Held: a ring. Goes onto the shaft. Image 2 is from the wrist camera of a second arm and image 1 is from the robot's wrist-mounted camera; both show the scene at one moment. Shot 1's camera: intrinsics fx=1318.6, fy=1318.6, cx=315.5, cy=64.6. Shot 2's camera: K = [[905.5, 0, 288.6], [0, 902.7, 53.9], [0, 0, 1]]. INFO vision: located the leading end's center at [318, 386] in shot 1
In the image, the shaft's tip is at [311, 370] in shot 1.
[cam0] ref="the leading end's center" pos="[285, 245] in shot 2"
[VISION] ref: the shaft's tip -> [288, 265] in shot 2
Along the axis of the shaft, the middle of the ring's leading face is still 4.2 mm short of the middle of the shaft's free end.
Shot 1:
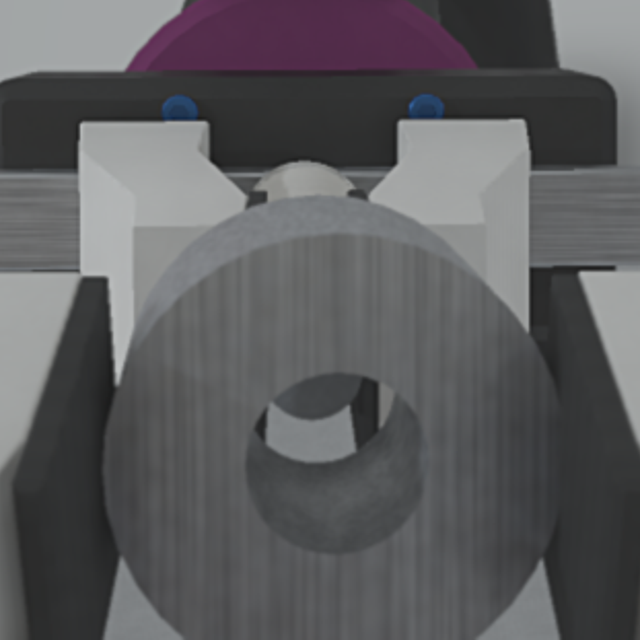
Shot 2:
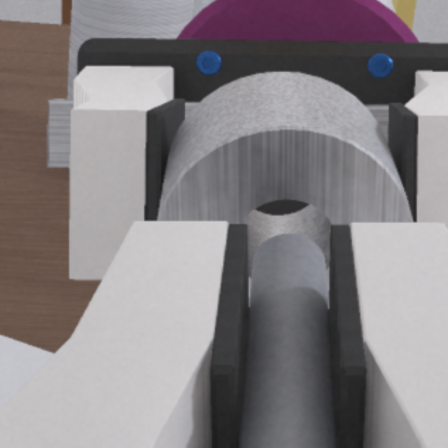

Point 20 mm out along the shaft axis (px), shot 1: [316, 458]
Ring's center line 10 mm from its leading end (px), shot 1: [328, 429]
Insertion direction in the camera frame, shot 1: [-0.02, -0.05, 1.00]
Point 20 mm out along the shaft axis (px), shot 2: [289, 179]
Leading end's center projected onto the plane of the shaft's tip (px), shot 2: [285, 265]
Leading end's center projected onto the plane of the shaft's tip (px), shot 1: [317, 371]

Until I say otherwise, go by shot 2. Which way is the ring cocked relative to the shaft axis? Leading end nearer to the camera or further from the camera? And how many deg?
0 degrees

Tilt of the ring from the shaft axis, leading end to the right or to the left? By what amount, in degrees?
Right, 3 degrees

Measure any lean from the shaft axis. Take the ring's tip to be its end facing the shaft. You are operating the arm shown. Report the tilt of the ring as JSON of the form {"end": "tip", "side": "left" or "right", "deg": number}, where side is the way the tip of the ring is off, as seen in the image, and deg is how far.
{"end": "tip", "side": "right", "deg": 3}

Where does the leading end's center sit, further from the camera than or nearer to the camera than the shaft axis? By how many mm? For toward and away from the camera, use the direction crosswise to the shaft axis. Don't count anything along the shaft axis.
0.0 mm
